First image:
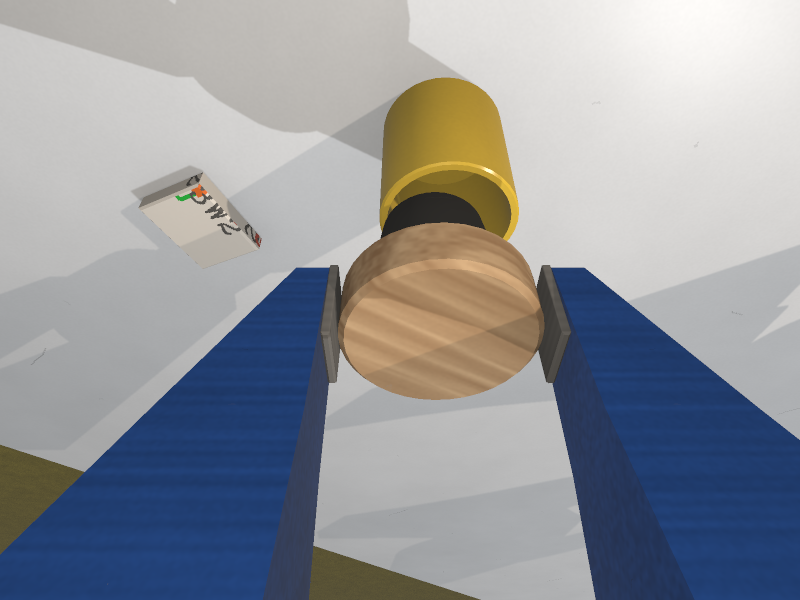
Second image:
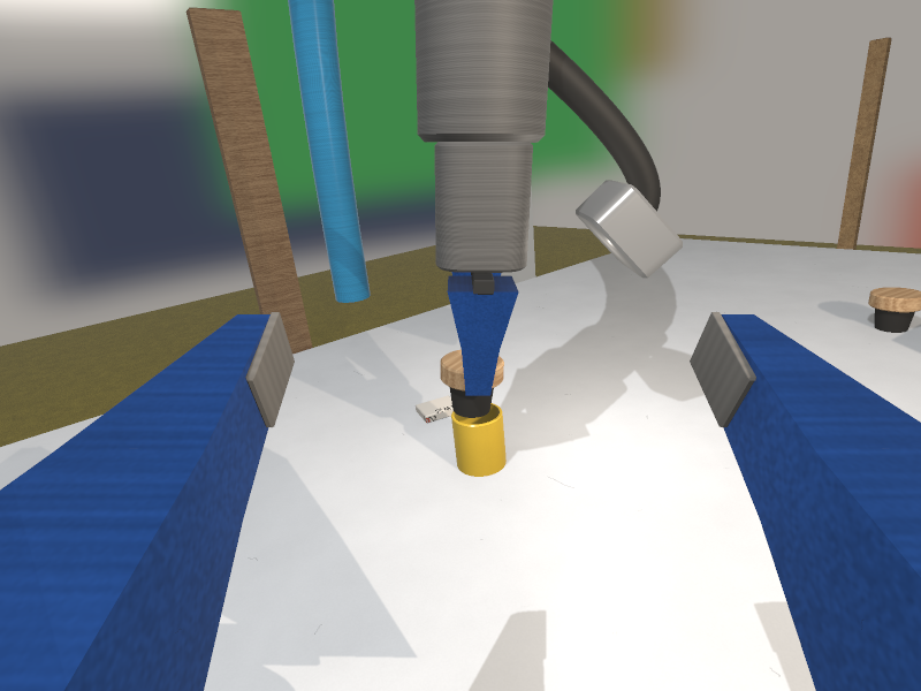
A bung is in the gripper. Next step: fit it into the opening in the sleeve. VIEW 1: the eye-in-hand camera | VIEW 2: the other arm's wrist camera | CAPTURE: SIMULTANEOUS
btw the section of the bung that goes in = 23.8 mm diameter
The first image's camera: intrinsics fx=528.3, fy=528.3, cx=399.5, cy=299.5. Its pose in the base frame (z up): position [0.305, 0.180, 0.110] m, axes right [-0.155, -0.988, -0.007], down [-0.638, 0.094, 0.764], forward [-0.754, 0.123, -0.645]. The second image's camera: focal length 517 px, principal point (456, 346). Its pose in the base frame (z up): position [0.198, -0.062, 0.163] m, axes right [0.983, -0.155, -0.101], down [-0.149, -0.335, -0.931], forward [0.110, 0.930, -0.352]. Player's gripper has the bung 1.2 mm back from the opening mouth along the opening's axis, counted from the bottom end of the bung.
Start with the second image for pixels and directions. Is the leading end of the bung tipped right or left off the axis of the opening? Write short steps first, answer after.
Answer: Leading end at (471, 408)
10 mm back along its center line: (471, 392)
If it were straight, that would be at (469, 392)
The difference has a component of 2.0 px right
At about 1.87 px/mm, that's 2.0 / 1.87 = 1.1 mm
Its back end leans asin(1.1 / 10) = 6° that way, so its leading end points left
Answer: Left
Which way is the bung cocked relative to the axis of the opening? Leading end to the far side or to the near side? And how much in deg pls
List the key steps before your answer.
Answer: If it were straight, the bung would be seen about 62° from end-on
It's seen about 62° from end-on
Its back end leans 62 - 62 = 0°
Answer: 0°
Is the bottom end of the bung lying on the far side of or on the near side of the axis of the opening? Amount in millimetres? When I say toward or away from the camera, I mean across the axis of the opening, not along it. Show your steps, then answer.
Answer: The second image: leading end at (471, 408), opening at (476, 413)
The first image: leading end at (432, 235), opening at (448, 221)
Let g be the gap along the axis, d the offset away from the second image's camera, and s the offset to the right in the second image
s ≈ -2.6 mm
In the second image it looks 2.5 mm out along the axis: 0.88 g + 0.47 d = 2.5
In the first image it looks -3.4 mm across the axis (right is positive): -0.99 d + 0.11 s = -3.4
Solving: g = 1.2 mm, d = 3.1 mm
Answer: 3.1 mm to the far side
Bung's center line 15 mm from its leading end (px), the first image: (436, 285)
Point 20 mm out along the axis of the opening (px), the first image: (454, 298)
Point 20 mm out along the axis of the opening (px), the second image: (473, 379)
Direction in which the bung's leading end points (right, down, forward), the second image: [0.00, 0.93, 0.36]
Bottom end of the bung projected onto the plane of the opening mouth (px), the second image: (471, 410)
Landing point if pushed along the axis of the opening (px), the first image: (432, 231)
